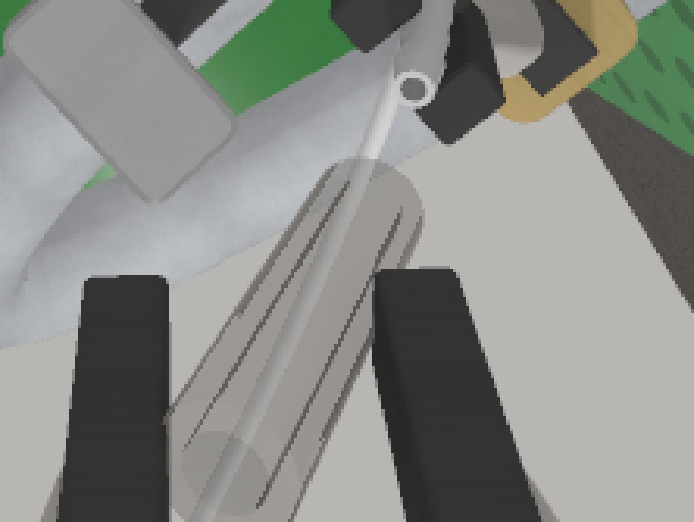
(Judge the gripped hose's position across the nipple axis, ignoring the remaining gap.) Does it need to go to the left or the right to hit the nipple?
right
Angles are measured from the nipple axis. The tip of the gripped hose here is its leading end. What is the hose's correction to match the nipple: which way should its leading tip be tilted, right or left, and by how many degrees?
Left, 7.3 degrees
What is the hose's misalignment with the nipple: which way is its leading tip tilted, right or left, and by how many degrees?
Right, 7.3 degrees
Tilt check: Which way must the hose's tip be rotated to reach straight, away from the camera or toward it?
The tip must be rotated 3.5° toward the camera.
